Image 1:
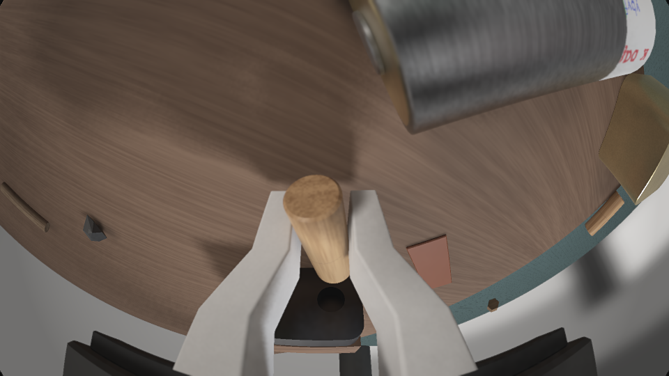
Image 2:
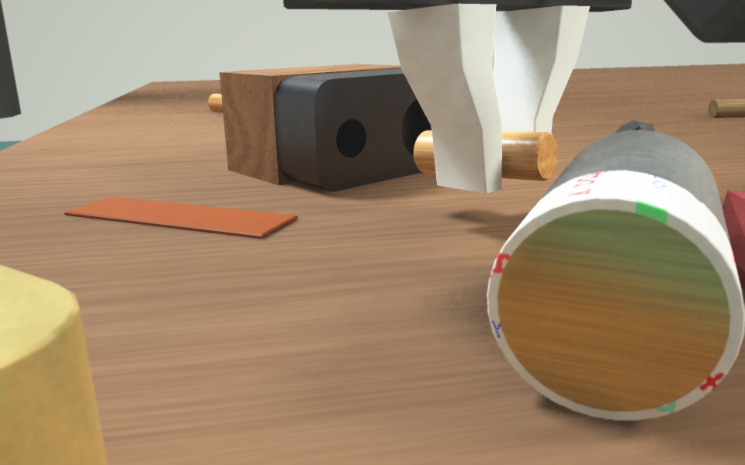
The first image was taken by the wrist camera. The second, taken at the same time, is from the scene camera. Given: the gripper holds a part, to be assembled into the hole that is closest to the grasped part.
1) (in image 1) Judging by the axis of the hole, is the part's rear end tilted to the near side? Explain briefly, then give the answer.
Tip at (334, 266)
30 mm back along its center line: (319, 221)
If it were straight, that would be at (334, 213)
The difference has a component of 7.6 px to the near side
At about 3.17 px/mm, that's 7.6 / 3.17 = 2.4 mm
Its rear end leans asin(2.4 / 30) = 5° that way, so its tip points to the far side
So: yes
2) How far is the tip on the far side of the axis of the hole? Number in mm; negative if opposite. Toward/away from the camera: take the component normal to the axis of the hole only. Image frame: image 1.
-0.2
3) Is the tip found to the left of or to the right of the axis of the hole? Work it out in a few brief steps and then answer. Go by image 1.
Tip at (334, 266), hole at (331, 299)
Gap along the axis ≈ 37.6 mm
Pushed straight in, it lands at (333, 299)
Its miss has a component of 2.8 px right
Scale that way ≈ 2.06 px/mm
Offset = 2.8 / 2.06 = 1.4 mm
So: right
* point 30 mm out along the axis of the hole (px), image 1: (330, 274)
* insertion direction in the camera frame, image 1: [-0.01, 0.71, 0.70]
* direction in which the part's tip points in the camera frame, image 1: [0.12, 0.65, 0.75]
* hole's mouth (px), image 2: (351, 138)
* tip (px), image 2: (425, 151)
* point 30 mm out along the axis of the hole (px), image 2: (411, 149)
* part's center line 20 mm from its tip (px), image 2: (481, 154)
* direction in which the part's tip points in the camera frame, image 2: [-0.74, -0.12, 0.66]
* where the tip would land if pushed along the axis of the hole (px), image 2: (348, 138)
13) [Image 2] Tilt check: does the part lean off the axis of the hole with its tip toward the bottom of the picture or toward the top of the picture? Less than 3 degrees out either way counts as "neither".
down
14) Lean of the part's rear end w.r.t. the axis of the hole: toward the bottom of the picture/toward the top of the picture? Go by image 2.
up
